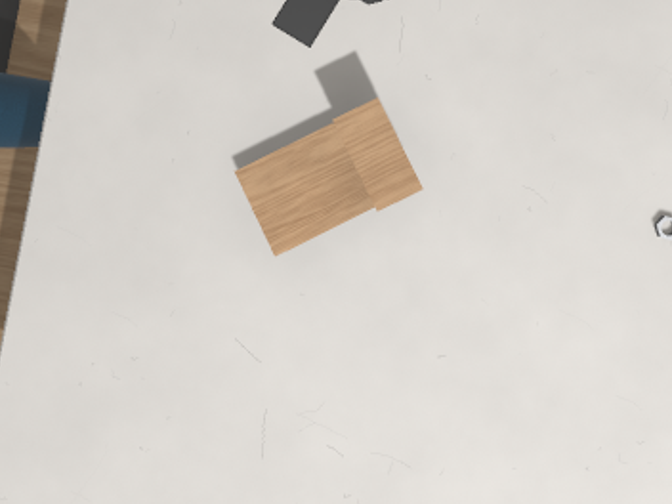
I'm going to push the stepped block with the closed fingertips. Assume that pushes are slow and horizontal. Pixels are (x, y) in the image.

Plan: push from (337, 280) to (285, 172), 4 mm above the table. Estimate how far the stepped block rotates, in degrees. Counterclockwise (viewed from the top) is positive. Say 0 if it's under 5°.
-49
